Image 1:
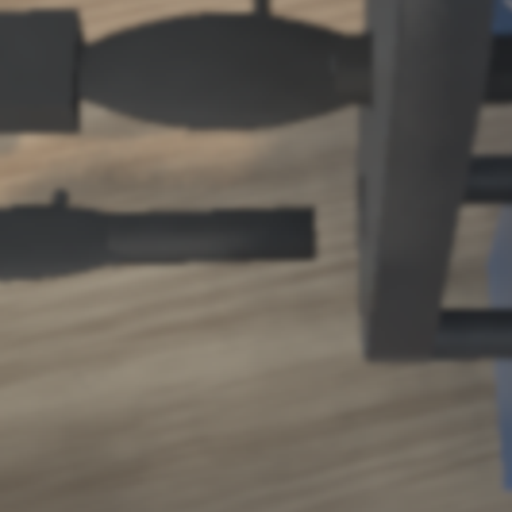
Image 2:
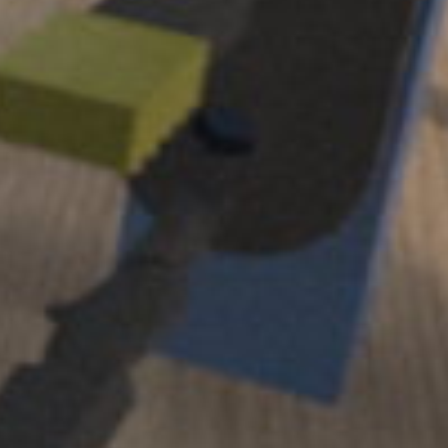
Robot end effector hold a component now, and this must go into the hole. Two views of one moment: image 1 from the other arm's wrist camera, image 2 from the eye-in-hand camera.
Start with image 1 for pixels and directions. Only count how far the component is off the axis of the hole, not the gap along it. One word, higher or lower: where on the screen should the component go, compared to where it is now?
higher

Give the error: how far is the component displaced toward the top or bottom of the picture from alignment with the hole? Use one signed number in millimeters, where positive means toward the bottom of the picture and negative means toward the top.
+2.8 mm

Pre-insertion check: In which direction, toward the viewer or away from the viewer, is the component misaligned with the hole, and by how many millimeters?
Away from the viewer, 4.5 mm
